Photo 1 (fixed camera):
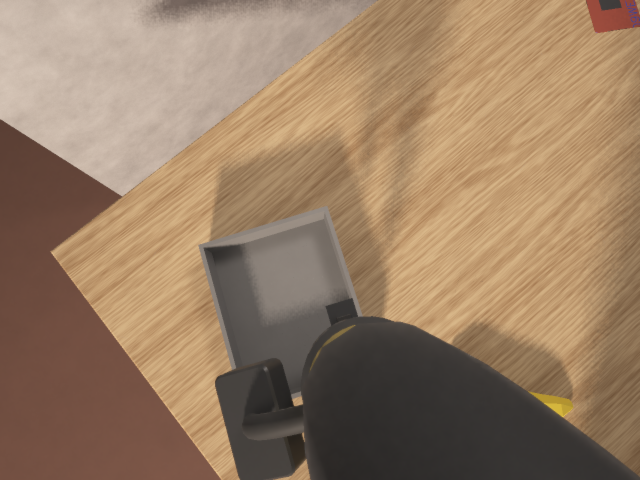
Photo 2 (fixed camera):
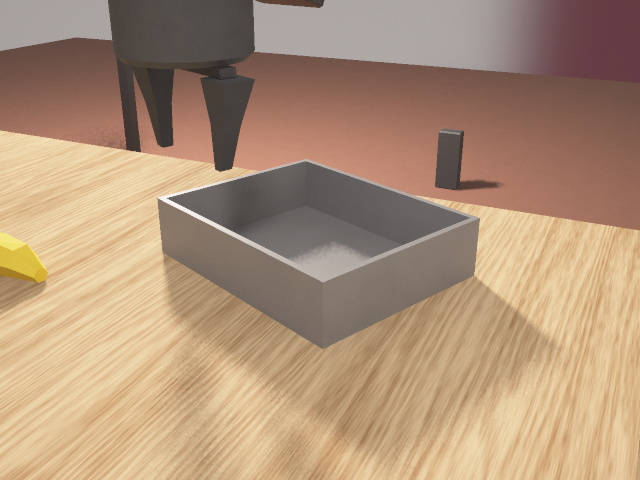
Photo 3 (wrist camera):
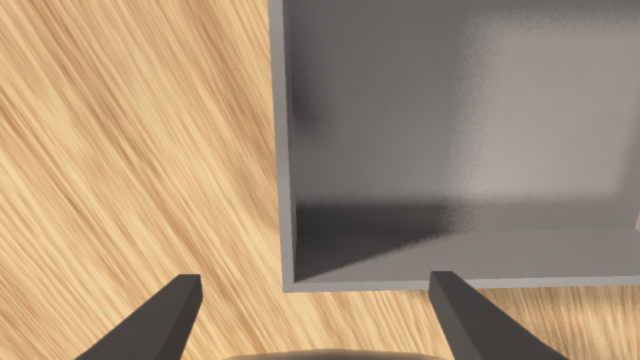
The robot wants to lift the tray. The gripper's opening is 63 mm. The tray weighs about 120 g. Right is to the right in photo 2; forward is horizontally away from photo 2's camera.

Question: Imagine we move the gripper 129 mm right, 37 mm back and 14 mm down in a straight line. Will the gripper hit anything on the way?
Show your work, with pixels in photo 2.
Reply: Path of the gripper's tip: (193, 157) to (402, 199)
Height above the table: 64 mm to 49 mm
Nothing is in the way.
Answer: No
